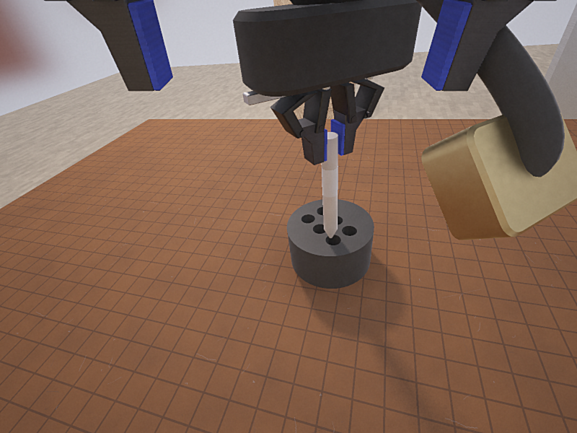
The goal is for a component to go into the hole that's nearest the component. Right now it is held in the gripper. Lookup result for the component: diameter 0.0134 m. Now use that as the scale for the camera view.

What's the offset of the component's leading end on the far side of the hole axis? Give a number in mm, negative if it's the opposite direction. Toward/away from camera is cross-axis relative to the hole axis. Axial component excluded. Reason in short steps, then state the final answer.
Tip at [330, 236], hole at [333, 239]
Gap along the axis ≈ 0.2 mm
Pushed straight in, it lands at [330, 237]
Its miss has a component of 2.9 px away from the camera
Scale that way ≈ 0.69 px/mm
Offset = 2.9 / 0.69 = 4.2 mm
Final answer: 4.2
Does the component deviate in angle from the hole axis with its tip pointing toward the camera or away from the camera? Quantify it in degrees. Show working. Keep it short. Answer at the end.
If it were straight, the component would be seen about 46° from end-on
It's seen about 47° from end-on
Its upper end leans 47 - 46 = 1° away from the camera, so its tip points toward the camera
Final answer: toward, 1°
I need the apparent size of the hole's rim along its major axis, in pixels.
15 px
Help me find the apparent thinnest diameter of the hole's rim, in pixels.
11 px
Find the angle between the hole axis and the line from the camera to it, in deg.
46°
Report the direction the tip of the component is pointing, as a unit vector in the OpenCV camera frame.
[0.11, 0.77, 0.62]
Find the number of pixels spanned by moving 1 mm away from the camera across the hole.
0.7
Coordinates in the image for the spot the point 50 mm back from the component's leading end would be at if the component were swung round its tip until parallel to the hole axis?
[330, 196]
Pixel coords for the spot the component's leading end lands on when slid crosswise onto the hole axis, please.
[333, 239]
